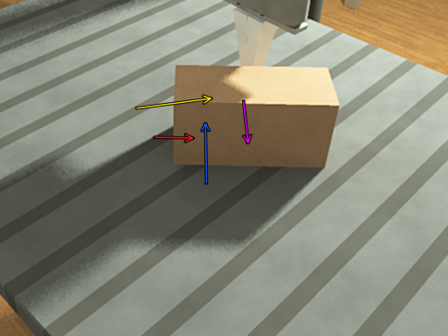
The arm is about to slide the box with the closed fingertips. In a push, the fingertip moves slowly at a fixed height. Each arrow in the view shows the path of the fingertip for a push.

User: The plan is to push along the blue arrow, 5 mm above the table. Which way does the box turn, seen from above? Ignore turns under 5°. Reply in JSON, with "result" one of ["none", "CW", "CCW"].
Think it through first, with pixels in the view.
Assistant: The push goes from [206, 183] to [205, 123].
In the view, it goes mostly up.
The center of mass is at [250, 116]. Projected to the push's height, it's at [247, 142].
The push's line passes left of the center of mass.
Pushing up, left of the center of mass, turns it clockwise.
Answer: {"result": "CW"}
